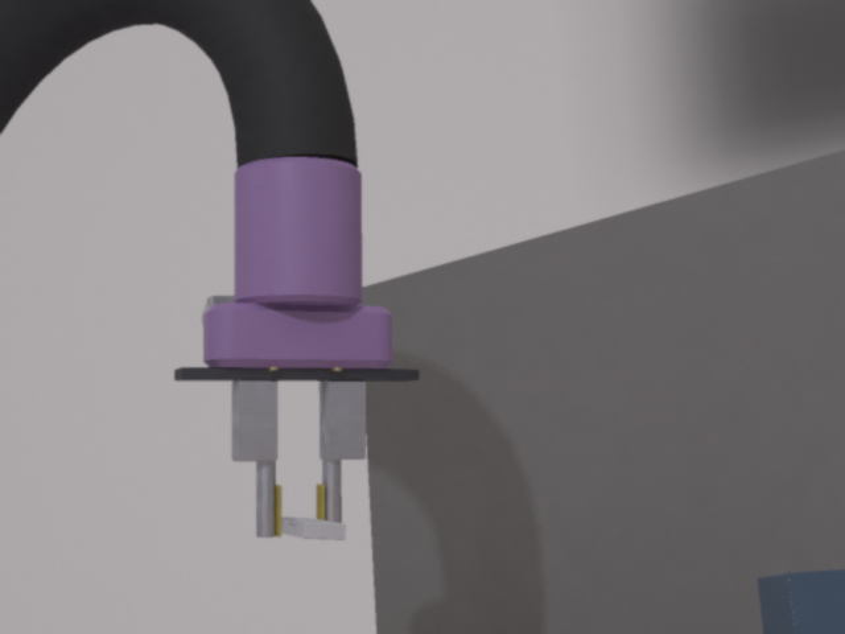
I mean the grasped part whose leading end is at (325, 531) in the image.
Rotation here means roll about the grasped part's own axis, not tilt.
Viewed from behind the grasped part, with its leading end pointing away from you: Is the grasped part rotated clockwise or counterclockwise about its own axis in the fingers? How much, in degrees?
Counterclockwise, 4 deg
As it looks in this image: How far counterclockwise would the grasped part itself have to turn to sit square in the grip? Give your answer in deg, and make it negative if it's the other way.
4
